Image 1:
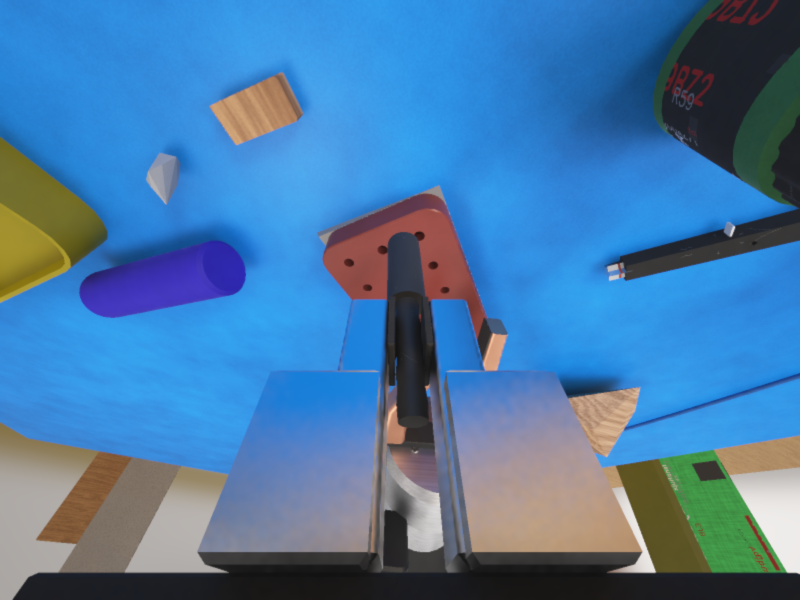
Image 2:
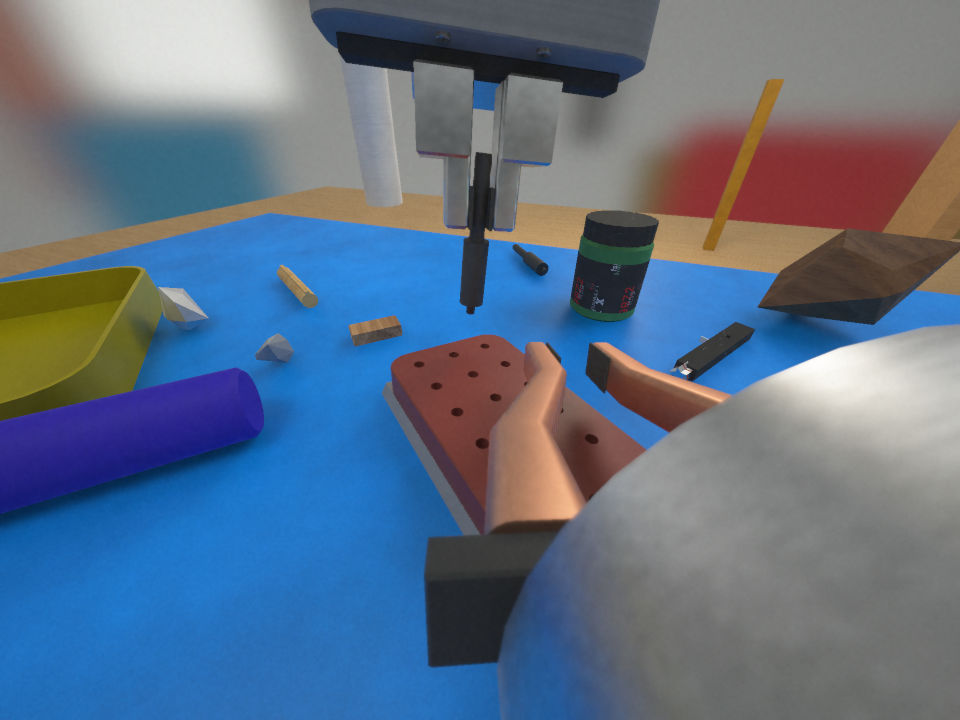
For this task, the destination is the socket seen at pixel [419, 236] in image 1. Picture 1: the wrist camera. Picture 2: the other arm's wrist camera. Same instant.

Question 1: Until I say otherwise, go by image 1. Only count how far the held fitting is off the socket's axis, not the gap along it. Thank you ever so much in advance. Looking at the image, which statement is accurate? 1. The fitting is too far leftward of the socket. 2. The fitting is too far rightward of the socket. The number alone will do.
1
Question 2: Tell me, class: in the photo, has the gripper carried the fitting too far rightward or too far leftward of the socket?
It has carried it too far leftward.
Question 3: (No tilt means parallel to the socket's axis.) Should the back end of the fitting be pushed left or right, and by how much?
Left, 1.8°
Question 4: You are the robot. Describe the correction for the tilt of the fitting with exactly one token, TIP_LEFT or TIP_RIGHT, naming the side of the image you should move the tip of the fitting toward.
TIP_RIGHT
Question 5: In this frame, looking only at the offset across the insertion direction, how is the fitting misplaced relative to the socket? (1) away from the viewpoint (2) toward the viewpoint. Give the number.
2
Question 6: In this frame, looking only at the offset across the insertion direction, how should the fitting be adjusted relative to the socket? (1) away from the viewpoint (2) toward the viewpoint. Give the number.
1
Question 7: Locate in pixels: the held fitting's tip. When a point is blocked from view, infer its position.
[402, 236]
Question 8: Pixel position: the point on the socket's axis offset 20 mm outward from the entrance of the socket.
[421, 263]
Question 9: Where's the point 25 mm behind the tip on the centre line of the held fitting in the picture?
[405, 278]
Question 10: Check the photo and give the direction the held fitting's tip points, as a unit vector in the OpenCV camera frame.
[-0.02, -0.71, 0.70]
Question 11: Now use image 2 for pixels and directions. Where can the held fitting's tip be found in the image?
[470, 312]
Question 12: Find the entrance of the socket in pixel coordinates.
[484, 346]
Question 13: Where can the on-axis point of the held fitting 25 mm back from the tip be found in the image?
[474, 266]
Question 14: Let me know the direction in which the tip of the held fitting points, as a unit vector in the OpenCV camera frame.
[-0.11, 0.84, 0.53]
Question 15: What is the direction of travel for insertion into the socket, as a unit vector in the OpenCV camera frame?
[-0.08, 0.84, 0.54]
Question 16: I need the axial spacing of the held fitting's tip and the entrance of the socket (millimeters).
15.2 mm
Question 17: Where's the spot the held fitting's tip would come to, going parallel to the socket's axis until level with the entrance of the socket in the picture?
[469, 337]
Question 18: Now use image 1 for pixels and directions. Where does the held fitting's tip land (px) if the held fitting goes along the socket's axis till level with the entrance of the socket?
[402, 217]
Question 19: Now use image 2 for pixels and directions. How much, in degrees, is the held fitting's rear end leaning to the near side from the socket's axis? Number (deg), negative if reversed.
-0.6
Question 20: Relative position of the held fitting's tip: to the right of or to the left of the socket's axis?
Left
